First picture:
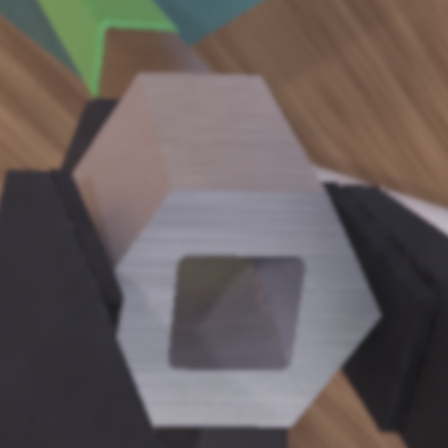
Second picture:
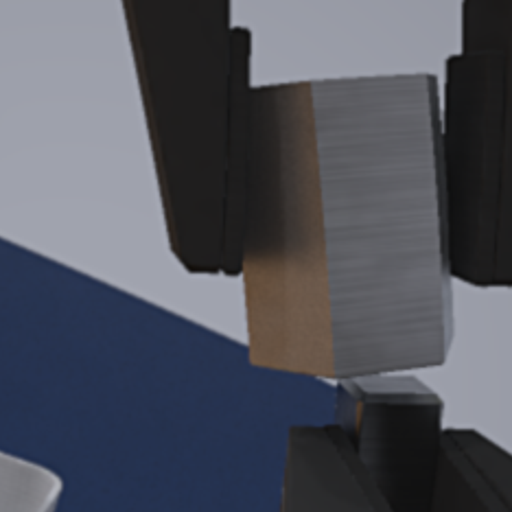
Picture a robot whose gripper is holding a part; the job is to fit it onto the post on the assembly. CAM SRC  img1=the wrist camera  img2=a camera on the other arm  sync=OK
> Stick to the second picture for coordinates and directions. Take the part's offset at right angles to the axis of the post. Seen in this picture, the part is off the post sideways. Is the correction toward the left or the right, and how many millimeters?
Toward the right, 4.0 mm
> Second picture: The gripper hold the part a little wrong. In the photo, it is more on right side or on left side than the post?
Left side
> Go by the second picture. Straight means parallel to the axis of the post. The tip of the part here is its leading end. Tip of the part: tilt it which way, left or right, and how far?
7.7° to the left
